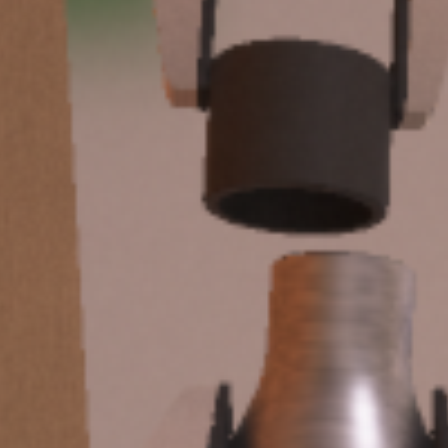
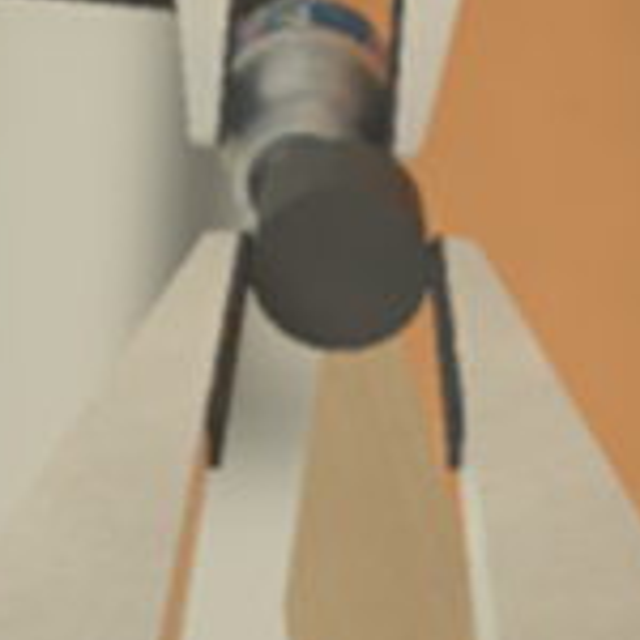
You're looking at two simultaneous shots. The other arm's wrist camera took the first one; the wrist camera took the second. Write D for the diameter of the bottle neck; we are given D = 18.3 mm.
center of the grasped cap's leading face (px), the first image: (295, 211)
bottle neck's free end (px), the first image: (343, 268)
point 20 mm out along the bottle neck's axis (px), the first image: (351, 117)
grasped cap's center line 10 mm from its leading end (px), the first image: (299, 136)
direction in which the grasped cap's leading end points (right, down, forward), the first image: [-0.03, 0.99, -0.14]
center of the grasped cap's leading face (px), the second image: (341, 217)
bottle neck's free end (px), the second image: (298, 188)
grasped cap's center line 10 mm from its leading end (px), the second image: (341, 245)
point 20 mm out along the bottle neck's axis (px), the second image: (291, 242)
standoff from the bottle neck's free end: 7 mm
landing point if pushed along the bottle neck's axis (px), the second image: (341, 198)
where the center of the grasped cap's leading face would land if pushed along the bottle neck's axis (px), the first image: (292, 266)
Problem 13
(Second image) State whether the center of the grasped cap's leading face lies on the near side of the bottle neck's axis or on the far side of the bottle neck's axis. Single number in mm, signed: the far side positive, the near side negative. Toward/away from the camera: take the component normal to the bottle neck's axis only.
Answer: 1
